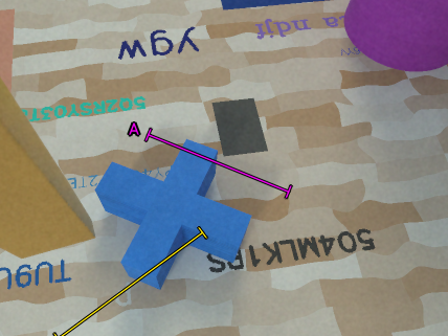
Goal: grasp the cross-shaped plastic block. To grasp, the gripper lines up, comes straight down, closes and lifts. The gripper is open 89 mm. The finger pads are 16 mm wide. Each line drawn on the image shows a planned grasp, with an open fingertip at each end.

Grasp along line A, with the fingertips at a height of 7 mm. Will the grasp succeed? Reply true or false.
true
